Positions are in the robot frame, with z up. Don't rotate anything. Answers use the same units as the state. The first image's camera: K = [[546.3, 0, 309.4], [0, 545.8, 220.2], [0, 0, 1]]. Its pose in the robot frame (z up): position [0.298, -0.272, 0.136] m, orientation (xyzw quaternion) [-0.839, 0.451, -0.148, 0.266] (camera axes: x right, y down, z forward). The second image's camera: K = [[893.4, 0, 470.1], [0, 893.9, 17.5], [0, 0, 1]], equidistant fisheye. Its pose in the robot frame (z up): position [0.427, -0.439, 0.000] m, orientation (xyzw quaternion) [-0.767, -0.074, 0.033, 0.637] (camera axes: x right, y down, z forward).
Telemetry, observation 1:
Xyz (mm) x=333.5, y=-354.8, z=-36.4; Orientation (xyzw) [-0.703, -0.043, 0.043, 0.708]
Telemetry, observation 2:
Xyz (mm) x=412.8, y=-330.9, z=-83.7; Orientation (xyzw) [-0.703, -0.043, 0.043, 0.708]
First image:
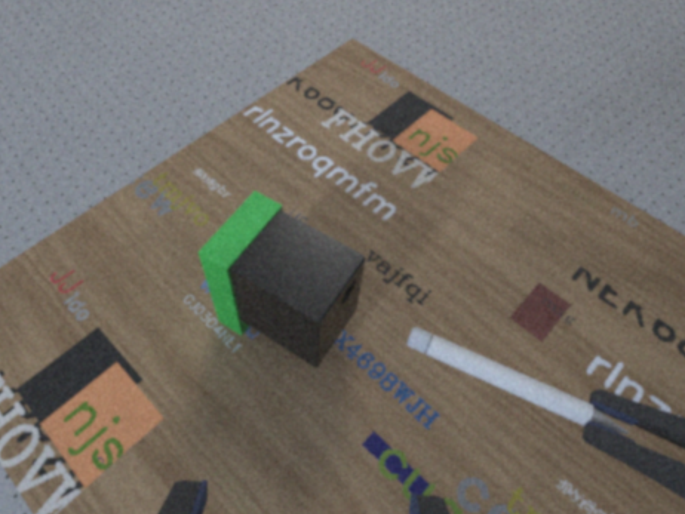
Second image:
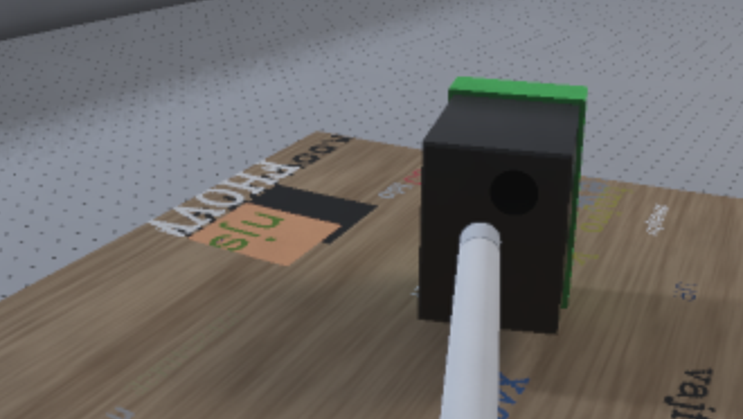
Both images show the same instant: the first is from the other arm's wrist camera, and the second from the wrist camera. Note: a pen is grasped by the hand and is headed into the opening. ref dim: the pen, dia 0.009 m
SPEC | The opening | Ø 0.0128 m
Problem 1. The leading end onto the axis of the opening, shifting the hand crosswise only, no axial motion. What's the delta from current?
x=4.0, y=0.0, z=-1.5
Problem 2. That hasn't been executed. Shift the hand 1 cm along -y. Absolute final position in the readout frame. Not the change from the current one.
x=412.8, y=-340.9, z=-83.7
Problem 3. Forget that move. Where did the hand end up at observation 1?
x=333.5, y=-354.8, z=-36.4
